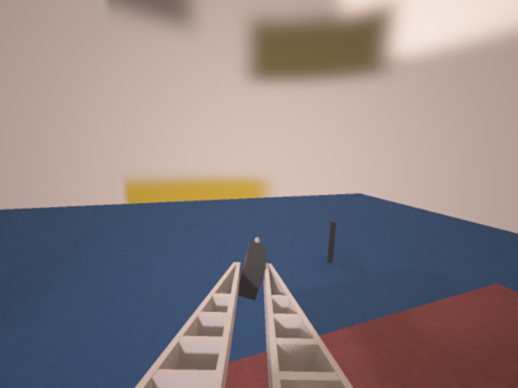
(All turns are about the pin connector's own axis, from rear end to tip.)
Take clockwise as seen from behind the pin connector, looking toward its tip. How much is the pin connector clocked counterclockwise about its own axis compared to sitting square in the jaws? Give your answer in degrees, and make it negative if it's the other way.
-13.7

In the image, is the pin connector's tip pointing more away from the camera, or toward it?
Away

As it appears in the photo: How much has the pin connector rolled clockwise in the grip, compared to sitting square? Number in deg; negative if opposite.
13.7
